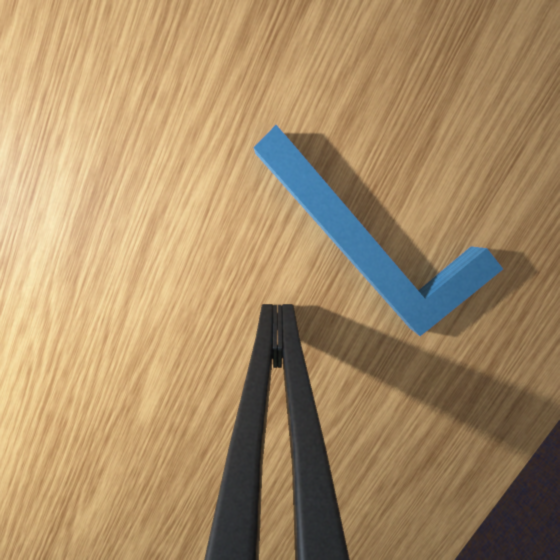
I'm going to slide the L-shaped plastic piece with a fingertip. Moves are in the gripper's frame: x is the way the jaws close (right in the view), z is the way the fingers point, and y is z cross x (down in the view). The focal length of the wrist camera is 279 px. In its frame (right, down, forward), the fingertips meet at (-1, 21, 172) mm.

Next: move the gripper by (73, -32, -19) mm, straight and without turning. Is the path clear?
Yes
